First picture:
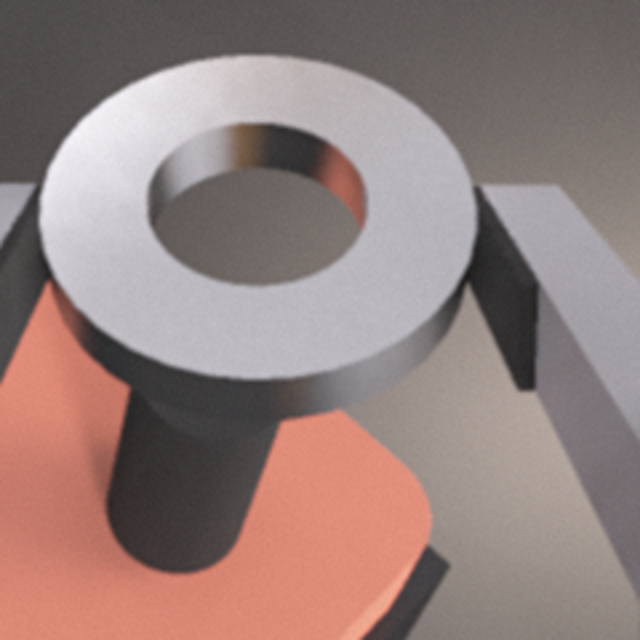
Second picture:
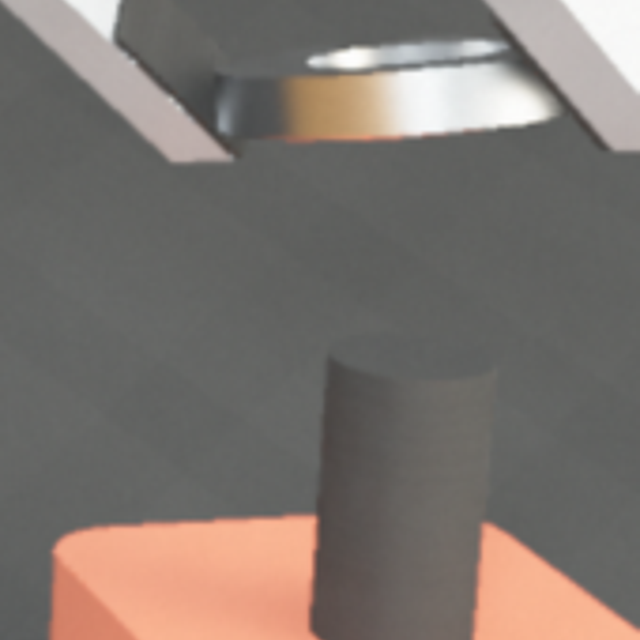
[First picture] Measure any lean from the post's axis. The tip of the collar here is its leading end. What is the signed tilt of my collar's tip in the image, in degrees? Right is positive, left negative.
11°
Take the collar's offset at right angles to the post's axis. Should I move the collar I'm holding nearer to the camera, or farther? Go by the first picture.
I should move it farther.
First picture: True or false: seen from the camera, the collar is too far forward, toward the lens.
True
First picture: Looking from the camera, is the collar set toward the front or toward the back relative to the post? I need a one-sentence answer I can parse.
It is set toward the front.
